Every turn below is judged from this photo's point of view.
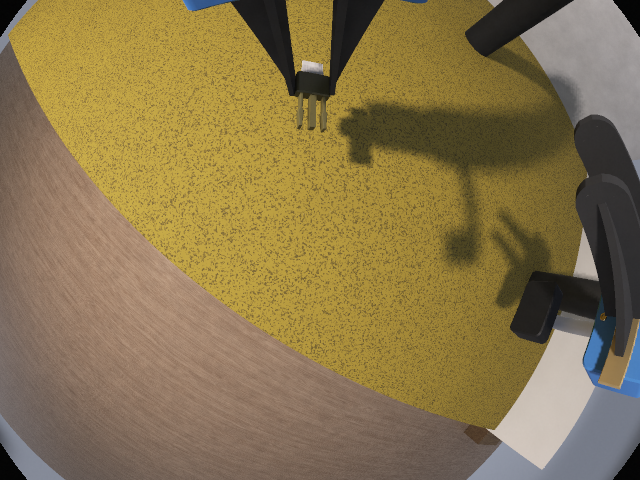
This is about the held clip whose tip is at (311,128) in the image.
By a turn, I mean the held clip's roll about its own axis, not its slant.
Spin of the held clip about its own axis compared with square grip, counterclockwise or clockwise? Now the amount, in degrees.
clockwise, 19°
